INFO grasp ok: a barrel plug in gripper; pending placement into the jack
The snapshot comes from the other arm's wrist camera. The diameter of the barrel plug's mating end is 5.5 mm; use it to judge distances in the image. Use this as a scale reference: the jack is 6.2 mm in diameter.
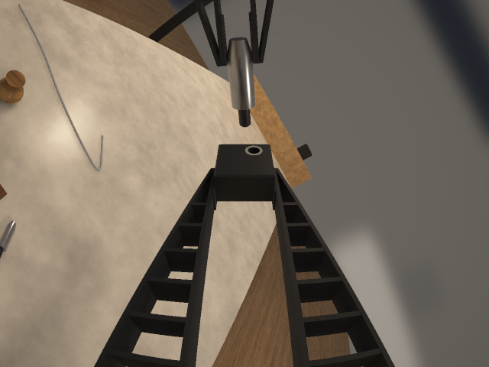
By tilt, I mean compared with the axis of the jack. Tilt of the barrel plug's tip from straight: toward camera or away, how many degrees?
Away, 4°
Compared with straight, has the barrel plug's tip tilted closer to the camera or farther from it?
Farther from the camera.
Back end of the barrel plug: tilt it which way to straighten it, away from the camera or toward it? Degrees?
Away from the camera, 4°
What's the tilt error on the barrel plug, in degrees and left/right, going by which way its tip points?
4° right
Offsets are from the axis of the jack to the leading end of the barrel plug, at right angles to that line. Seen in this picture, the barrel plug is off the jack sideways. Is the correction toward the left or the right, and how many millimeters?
Toward the right, 4.4 mm
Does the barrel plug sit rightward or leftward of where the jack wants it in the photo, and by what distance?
Leftward, 4.4 mm
